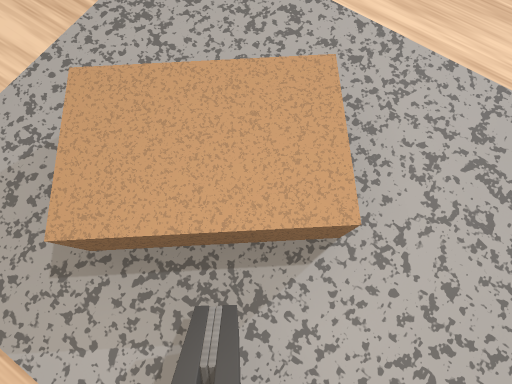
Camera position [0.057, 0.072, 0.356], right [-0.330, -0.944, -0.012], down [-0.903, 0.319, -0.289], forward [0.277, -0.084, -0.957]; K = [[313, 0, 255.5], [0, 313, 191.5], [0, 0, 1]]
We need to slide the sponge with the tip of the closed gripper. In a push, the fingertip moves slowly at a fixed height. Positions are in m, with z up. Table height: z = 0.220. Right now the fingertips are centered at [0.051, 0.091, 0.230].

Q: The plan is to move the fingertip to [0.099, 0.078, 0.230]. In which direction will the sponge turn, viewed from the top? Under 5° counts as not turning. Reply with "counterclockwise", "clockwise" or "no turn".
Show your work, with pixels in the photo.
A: The push goes from [217, 321] to [213, 193].
In the photo, it goes mostly up.
The center of mass is at [209, 155]. Projected to the push's height, it's at [210, 160].
The push's line passes through the center of mass.
Pushing up, through the center of mass, slides it with almost no turn.
Answer: no turn
